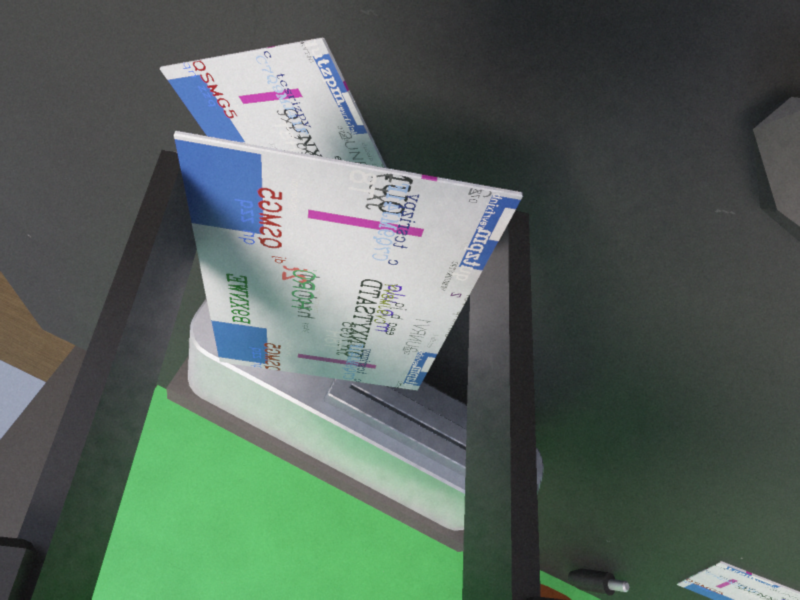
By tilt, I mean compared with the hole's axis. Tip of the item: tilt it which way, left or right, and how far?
8.1° to the left

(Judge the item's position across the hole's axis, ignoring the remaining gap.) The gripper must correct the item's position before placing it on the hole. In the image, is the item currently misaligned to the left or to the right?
To the left

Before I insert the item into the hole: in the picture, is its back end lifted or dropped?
Lifted

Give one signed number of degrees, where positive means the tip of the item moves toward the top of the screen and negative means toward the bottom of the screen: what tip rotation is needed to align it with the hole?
3.5

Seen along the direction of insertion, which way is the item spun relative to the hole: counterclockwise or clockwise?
It's spun counterclockwise.

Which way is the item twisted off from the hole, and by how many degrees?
Counterclockwise, 18.1°

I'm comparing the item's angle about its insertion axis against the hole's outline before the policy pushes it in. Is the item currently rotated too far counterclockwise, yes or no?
Yes.
